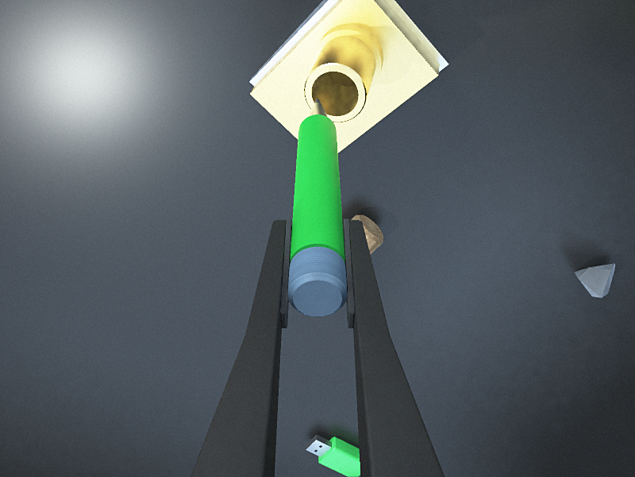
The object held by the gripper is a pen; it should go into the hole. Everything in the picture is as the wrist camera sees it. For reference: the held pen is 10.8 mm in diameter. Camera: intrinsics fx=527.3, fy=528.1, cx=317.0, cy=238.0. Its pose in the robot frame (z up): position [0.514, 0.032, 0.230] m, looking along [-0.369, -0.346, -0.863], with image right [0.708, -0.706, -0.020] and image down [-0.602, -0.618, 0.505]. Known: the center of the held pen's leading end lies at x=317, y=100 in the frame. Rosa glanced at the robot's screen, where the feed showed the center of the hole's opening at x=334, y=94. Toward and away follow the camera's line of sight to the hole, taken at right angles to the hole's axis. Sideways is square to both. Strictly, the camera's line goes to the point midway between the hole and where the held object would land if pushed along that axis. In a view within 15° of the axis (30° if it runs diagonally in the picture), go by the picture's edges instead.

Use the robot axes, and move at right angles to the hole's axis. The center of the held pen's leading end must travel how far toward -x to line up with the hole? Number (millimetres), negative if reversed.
-3.3
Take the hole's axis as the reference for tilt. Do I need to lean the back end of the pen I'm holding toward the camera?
No.
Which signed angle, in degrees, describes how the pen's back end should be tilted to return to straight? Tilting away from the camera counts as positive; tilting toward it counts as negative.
+9°
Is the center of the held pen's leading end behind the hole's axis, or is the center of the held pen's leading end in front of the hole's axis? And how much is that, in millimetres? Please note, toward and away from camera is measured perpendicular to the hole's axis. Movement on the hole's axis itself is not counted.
Behind, 1.9 mm
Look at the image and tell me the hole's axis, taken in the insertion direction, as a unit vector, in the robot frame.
[0.27, 0.00, -0.96]
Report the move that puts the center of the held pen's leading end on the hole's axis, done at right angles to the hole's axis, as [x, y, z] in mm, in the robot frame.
[3.3, -3.3, 0.9]
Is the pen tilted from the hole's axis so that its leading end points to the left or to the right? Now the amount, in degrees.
Left, 9°
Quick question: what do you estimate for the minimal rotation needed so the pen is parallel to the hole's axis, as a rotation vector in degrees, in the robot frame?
[-5, -12, -1]
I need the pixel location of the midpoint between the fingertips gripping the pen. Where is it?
x=317, y=226
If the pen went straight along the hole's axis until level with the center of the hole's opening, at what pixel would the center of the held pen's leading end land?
x=320, y=93
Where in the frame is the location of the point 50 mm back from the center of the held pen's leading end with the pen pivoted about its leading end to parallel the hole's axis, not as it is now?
x=276, y=191
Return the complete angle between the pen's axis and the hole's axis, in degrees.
13°
